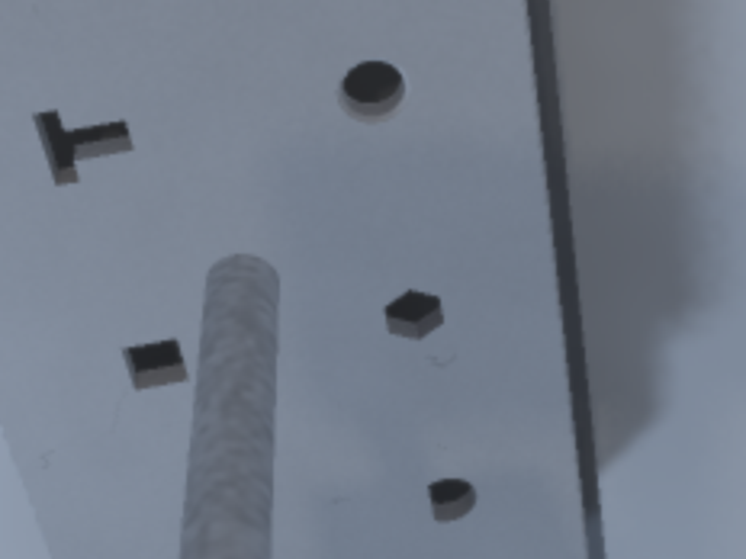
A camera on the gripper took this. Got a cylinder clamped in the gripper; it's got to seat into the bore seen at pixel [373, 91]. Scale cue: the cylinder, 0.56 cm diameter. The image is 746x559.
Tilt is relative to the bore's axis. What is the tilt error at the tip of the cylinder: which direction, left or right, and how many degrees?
Right, 4°
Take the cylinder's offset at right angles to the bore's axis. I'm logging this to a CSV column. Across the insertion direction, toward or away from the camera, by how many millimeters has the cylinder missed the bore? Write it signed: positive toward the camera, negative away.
2.4
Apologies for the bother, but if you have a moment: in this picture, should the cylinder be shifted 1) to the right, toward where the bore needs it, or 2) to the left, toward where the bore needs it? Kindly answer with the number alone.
1
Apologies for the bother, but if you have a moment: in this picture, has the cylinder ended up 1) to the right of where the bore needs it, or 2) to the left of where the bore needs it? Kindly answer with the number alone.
2
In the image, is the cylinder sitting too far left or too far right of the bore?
Left
